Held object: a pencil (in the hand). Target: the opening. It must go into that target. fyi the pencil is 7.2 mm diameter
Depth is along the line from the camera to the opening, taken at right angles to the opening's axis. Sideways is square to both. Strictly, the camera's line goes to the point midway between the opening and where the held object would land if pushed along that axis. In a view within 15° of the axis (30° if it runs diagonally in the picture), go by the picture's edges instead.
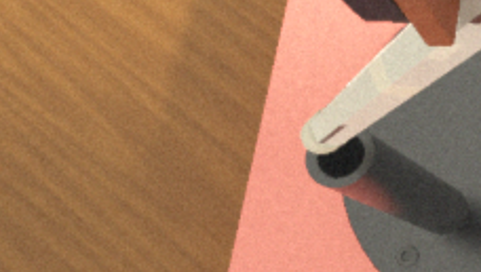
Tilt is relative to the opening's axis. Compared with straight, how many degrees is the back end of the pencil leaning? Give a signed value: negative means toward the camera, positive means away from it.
-26°
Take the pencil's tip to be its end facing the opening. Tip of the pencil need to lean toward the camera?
Yes
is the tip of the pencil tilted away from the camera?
yes
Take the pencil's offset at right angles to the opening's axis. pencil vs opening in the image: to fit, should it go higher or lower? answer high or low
low
